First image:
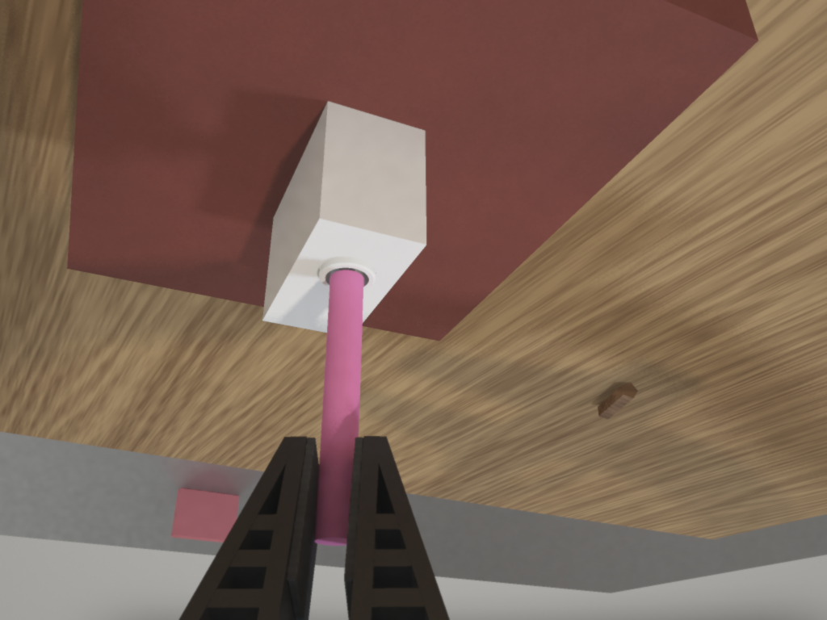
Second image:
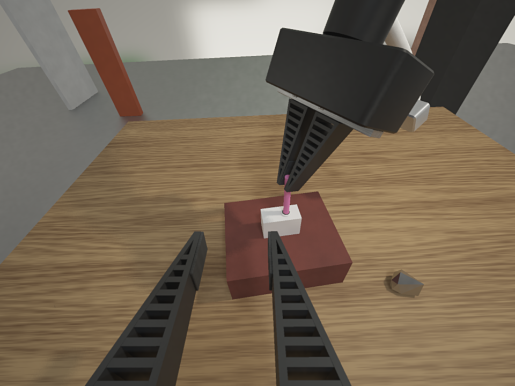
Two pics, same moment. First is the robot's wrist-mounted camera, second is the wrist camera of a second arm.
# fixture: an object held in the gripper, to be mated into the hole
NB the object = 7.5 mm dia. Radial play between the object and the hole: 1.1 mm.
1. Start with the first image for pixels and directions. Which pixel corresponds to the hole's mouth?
[347, 279]
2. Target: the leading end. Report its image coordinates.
[347, 278]
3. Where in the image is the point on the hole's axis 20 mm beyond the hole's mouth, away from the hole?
[343, 360]
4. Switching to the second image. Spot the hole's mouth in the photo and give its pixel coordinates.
[285, 212]
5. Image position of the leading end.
[286, 211]
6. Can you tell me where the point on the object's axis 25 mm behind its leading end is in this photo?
[287, 197]
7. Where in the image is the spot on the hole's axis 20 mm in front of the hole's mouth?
[286, 200]
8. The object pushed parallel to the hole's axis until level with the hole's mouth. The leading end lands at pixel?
[286, 211]
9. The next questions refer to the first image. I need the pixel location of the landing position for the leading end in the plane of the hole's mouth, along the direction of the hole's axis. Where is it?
[347, 278]
